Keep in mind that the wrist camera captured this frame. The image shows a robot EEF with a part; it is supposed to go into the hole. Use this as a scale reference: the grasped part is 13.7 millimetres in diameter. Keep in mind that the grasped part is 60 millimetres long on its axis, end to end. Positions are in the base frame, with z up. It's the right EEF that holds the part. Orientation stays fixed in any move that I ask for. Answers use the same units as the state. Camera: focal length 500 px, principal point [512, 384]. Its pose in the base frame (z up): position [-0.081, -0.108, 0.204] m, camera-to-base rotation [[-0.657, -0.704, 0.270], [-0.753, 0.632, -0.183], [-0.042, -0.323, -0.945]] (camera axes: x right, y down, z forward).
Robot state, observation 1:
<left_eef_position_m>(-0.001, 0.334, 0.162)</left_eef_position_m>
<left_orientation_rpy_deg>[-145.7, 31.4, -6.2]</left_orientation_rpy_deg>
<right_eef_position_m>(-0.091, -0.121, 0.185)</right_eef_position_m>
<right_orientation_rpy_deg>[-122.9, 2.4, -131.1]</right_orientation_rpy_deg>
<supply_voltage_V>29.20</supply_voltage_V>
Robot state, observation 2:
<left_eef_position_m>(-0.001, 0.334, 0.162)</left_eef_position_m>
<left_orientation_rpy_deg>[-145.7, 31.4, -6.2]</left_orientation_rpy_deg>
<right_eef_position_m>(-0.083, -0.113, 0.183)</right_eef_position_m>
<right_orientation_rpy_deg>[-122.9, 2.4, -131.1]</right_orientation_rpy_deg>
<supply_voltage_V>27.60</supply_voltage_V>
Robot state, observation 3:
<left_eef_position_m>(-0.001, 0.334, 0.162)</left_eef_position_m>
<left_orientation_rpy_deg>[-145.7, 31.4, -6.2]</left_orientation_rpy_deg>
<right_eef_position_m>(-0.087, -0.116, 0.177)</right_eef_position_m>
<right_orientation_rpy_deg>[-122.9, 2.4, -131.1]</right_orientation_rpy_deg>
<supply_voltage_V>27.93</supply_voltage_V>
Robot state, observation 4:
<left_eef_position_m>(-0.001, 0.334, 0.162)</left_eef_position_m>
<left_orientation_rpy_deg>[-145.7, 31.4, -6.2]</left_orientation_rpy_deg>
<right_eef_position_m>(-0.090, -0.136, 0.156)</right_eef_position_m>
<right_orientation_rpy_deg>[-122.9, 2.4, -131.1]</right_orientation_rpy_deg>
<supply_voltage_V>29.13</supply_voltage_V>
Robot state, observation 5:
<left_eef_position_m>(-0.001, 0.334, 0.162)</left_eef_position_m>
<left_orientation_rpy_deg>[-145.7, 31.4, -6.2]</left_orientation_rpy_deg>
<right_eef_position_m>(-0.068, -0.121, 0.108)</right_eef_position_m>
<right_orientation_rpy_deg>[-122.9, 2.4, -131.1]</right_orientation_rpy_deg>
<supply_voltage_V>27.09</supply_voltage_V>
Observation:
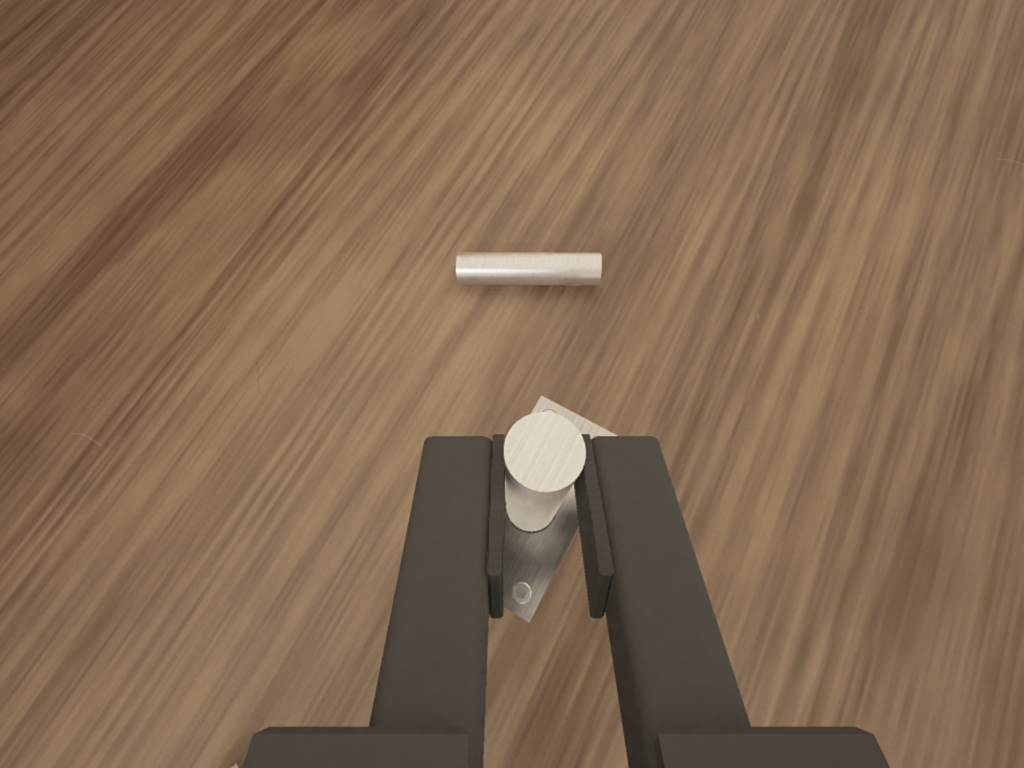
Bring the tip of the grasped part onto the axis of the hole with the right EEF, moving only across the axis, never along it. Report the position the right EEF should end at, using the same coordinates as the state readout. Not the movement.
(-0.068, -0.121, 0.108)
